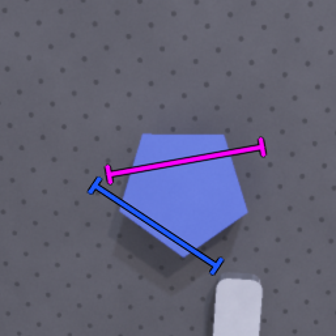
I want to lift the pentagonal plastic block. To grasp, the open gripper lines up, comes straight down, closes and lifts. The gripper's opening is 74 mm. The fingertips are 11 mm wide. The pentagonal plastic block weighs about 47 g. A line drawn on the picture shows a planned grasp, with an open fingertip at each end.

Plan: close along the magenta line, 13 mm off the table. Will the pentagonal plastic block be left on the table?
No
